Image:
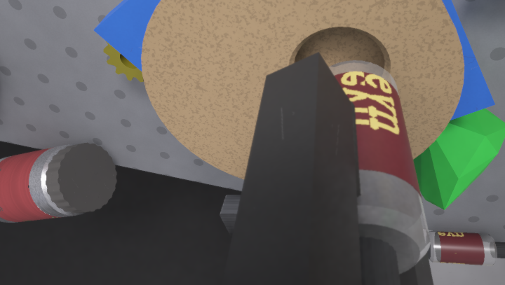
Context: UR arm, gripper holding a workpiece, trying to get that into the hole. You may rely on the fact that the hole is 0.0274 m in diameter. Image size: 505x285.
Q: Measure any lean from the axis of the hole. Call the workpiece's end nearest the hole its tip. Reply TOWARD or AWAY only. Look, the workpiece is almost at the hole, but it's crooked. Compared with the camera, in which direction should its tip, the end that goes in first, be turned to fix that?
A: TOWARD
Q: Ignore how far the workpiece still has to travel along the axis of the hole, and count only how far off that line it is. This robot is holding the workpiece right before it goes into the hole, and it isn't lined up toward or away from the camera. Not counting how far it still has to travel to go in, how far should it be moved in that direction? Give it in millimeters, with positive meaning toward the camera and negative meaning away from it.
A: -1.7 mm
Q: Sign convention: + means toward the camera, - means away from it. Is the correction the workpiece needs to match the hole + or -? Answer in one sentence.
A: The correction is -.
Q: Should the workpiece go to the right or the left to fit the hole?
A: It should go to the left.
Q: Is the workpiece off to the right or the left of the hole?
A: It's off to the right.
